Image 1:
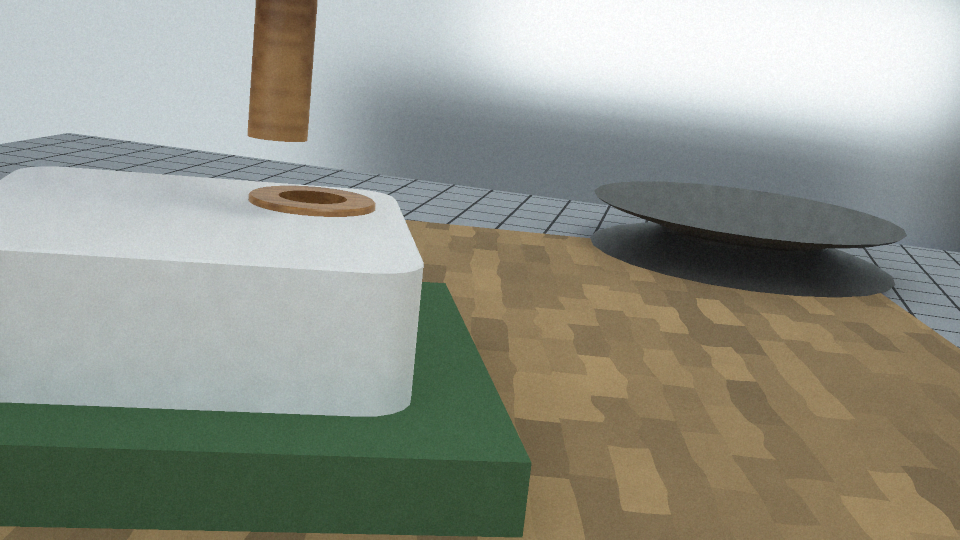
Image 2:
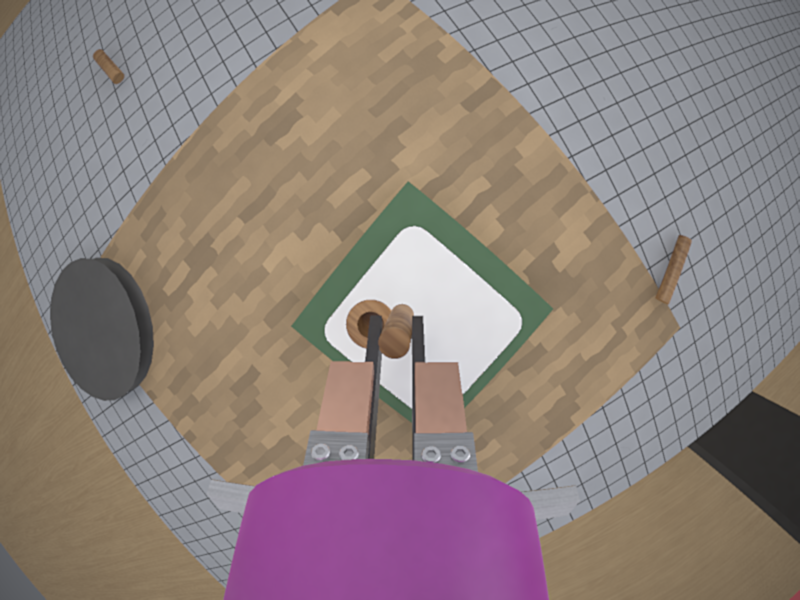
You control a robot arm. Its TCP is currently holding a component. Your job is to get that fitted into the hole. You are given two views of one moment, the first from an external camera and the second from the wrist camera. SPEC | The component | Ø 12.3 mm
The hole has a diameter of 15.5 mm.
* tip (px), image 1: [277, 138]
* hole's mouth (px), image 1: [312, 197]
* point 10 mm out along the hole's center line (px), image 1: [315, 153]
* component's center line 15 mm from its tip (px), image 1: [282, 64]
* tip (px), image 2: [402, 315]
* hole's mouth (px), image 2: [370, 325]
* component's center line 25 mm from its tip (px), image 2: [399, 326]
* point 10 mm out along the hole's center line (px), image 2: [368, 329]
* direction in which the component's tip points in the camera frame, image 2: [0.06, -0.17, 0.98]
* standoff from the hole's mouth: 15 mm
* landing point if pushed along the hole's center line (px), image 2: [403, 310]
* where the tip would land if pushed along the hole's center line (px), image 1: [273, 209]
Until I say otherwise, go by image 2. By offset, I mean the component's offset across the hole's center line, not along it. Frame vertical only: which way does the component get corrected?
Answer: Toward the bottom
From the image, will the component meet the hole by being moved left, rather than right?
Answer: Yes
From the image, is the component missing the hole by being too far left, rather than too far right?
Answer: No
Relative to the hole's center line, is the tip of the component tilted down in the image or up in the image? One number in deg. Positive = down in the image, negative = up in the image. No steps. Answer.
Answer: -1
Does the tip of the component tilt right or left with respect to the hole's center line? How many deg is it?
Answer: 1 deg right
